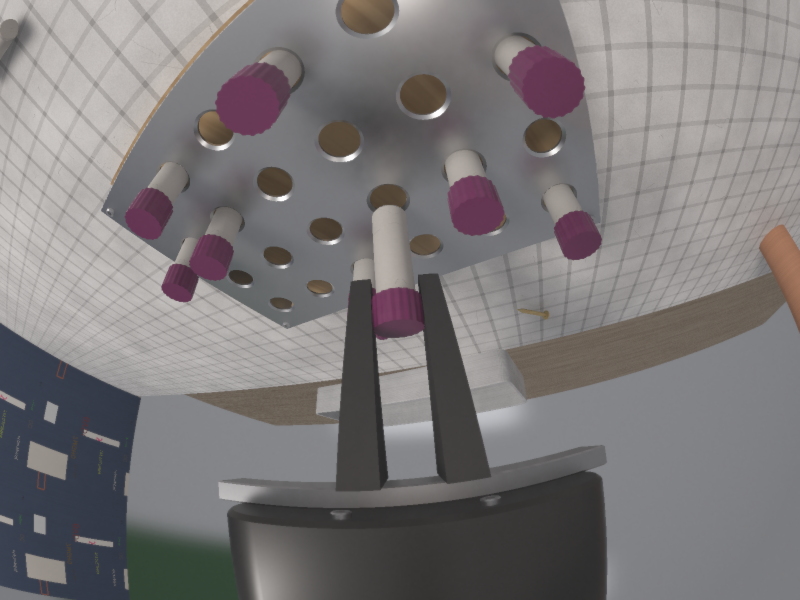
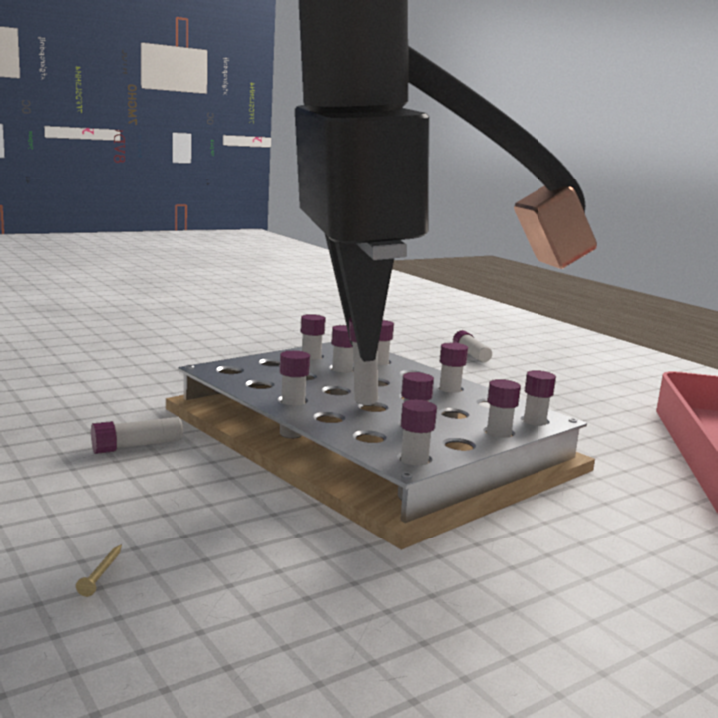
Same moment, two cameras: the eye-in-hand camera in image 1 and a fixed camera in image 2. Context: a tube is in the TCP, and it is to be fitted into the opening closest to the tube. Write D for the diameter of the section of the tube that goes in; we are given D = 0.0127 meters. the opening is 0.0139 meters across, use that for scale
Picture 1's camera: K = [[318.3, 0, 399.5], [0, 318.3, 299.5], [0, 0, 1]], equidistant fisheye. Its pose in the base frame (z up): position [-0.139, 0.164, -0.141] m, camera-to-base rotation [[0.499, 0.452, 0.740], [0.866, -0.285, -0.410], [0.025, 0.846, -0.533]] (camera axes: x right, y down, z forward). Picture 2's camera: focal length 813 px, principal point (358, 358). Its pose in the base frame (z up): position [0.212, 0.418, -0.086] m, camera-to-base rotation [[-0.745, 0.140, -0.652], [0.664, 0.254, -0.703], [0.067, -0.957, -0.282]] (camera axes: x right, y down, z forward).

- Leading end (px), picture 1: (388, 215)
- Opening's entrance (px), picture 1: (388, 200)
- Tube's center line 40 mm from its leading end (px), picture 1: (397, 313)
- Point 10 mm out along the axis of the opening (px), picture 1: (388, 219)
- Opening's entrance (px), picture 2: (373, 406)
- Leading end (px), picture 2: (366, 400)
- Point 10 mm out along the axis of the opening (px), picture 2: (374, 388)
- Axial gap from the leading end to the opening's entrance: 3.5 mm
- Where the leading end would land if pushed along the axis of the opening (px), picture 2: (365, 406)
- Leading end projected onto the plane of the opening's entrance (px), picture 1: (388, 209)

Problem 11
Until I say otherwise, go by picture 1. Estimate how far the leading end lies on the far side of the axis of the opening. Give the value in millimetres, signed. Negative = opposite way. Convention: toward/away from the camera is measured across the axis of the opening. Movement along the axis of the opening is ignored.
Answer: 4.1

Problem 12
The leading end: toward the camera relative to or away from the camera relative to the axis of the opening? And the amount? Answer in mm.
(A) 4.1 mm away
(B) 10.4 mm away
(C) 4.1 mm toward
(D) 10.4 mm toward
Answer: A

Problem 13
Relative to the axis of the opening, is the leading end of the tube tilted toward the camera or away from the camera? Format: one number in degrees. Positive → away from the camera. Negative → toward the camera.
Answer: -6

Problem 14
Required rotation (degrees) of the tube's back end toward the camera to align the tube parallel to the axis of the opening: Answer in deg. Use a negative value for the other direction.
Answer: 6

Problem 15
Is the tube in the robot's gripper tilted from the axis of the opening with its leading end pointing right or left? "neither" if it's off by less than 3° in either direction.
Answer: Left

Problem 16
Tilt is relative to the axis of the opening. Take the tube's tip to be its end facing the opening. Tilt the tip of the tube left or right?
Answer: Right

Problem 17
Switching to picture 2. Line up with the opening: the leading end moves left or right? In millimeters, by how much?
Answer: Right, 4.0 mm
